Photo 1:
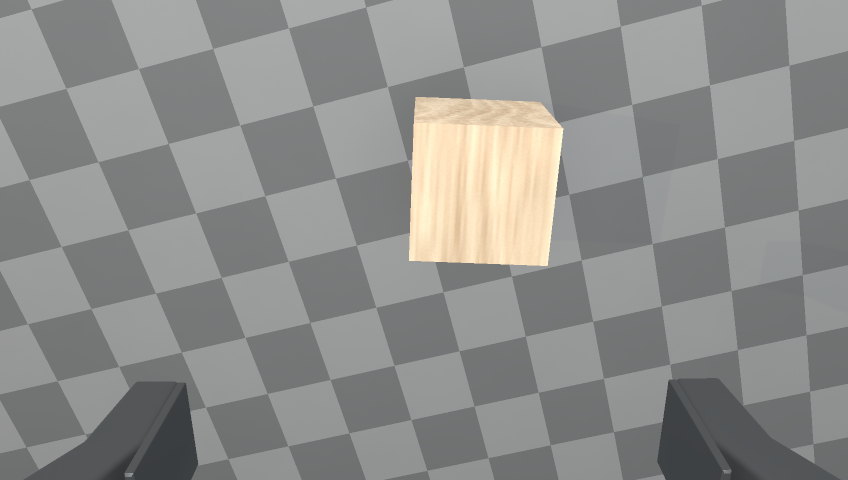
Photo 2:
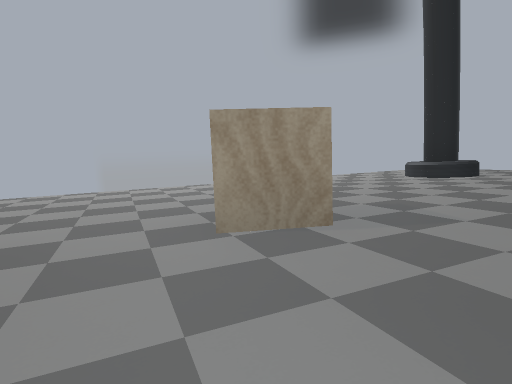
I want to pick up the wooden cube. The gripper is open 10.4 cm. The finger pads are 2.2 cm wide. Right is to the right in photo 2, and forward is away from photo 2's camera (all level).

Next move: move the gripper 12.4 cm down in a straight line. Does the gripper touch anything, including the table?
No
